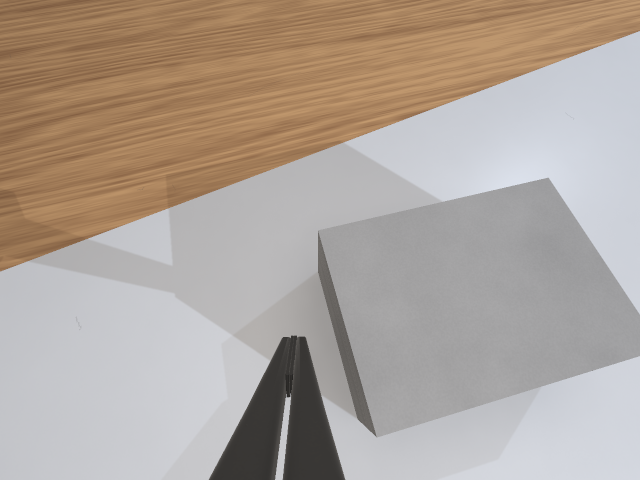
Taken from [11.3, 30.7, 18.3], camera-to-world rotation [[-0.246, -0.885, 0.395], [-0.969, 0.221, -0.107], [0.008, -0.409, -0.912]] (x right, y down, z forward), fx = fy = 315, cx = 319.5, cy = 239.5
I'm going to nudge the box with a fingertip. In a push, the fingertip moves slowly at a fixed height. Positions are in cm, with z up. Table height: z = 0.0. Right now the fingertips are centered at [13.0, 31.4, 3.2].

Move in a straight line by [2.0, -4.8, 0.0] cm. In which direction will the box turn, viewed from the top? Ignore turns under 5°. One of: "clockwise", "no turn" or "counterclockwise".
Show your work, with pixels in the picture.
The push goes from [294, 344] to [381, 279].
In the picture, it goes mostly right.
The center of mass is at [450, 301].
The push's line passes above the center of mass.
Pushing right, above the center of mass, turns it clockwise.
Answer: clockwise

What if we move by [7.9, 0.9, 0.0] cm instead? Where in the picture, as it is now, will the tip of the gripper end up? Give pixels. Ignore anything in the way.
[248, 203]
